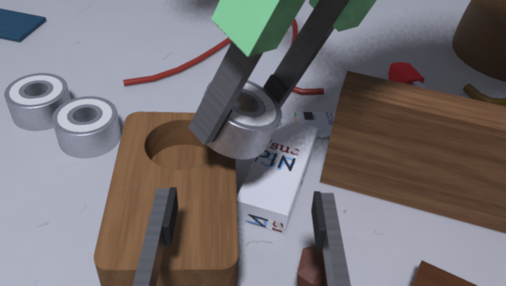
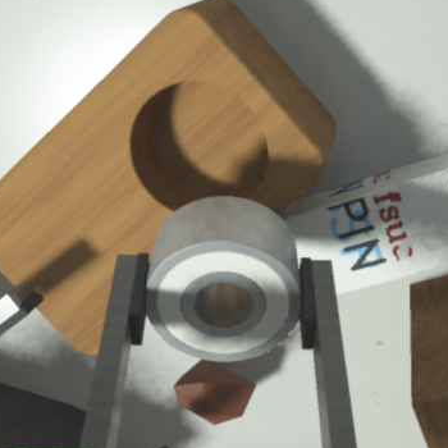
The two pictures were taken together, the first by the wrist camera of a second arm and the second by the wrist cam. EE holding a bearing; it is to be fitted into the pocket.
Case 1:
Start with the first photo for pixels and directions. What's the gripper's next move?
Swing the bearing's rear end 17.4° left, pivoting on its leading end. Shift the bearing 23 mm left and 8 mm away from the camera. Then guide it straight in.

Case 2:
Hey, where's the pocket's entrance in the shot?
(182, 143)

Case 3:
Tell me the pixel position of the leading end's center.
(231, 130)

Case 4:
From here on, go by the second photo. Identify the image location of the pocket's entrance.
(197, 151)

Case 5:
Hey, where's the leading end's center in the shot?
(224, 257)

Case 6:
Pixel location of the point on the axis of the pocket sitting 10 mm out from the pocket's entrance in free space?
(187, 163)

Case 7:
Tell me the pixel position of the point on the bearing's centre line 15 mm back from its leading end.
(223, 298)

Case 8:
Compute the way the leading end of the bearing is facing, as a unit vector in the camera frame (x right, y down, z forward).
[0.00, -0.53, 0.85]

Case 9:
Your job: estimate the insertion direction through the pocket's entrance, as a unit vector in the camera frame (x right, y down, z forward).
[0.20, -0.31, 0.93]

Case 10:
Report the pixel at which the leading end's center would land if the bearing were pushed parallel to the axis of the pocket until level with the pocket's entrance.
(237, 234)

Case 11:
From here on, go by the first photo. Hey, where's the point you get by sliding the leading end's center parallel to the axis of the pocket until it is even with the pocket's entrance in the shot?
(230, 154)
